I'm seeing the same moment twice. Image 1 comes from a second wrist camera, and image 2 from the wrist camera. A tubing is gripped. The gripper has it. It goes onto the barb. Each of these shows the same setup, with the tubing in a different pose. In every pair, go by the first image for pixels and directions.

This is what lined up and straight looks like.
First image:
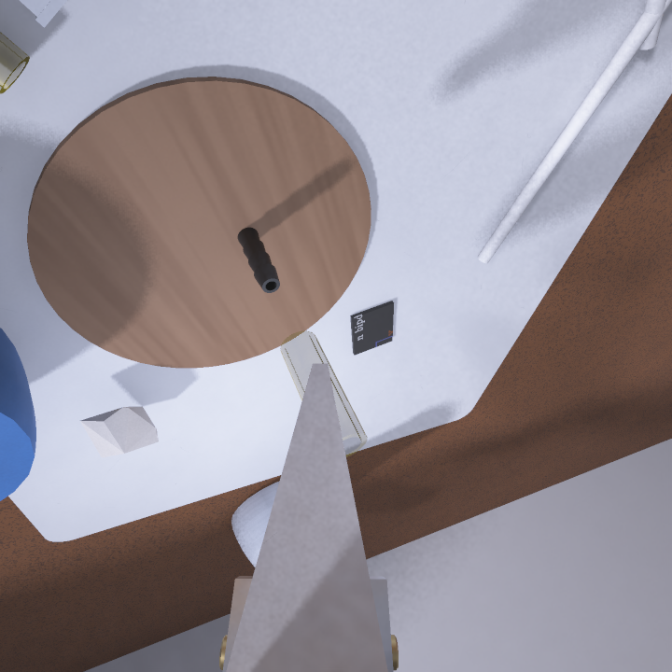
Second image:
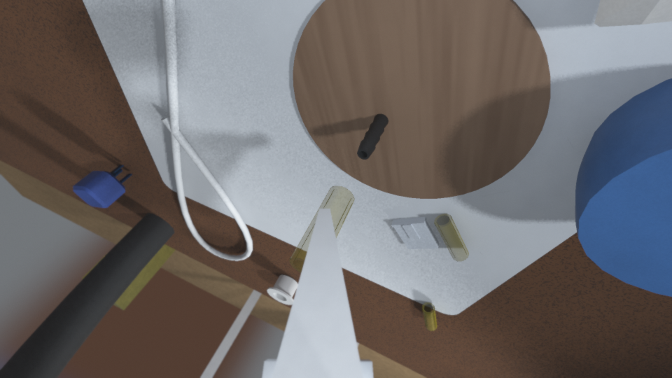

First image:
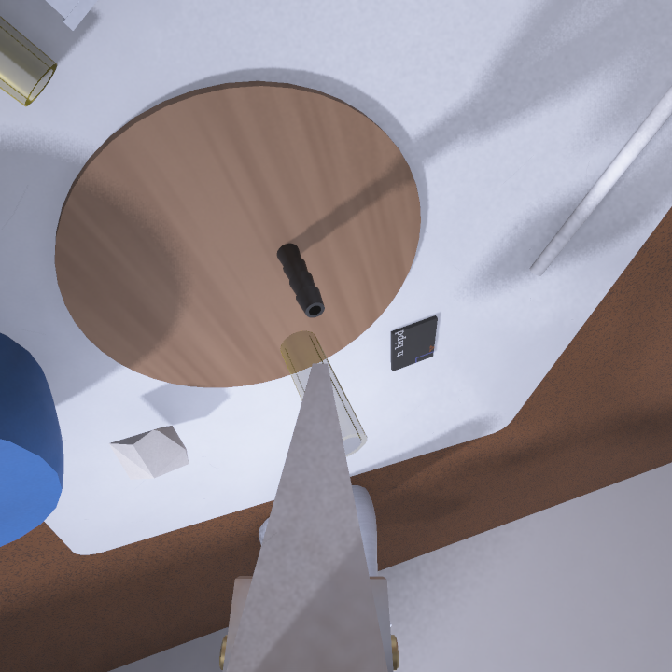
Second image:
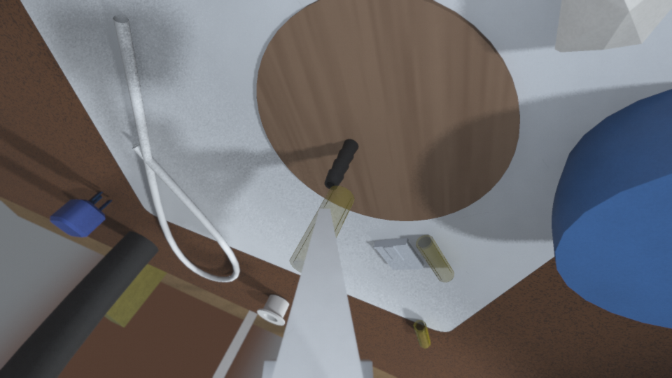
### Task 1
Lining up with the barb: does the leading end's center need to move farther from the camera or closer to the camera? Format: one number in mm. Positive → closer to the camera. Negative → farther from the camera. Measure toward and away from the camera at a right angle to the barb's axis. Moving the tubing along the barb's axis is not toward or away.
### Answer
2
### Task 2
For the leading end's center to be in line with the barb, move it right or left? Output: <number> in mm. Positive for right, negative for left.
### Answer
9
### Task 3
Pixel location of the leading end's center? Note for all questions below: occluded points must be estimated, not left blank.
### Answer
(298, 344)
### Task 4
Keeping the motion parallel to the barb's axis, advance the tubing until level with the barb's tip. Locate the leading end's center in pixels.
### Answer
(291, 326)

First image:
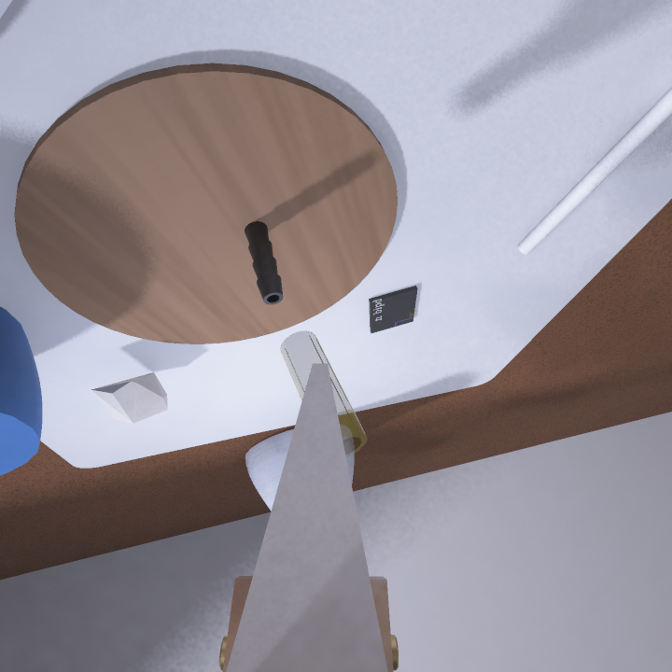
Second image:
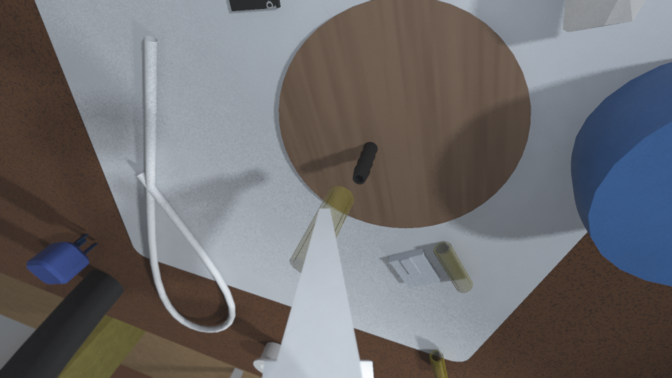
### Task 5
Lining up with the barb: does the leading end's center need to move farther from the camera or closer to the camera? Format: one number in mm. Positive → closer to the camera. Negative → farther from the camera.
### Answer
2
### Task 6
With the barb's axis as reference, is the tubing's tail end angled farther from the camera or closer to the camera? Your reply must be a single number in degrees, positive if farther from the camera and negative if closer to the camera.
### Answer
-10
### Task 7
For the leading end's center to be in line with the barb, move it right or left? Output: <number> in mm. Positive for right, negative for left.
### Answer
-4
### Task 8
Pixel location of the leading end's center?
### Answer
(298, 344)
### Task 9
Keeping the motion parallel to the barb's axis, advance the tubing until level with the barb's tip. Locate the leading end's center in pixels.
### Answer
(286, 299)
